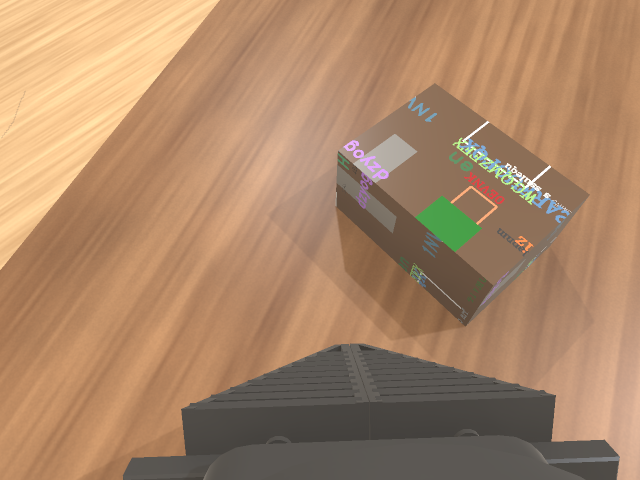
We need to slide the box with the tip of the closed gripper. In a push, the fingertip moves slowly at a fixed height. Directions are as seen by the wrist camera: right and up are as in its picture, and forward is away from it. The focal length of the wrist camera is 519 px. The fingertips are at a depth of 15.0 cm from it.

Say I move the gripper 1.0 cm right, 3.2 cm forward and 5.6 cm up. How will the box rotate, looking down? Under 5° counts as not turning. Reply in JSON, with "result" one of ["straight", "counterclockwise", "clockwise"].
{"result": "clockwise"}
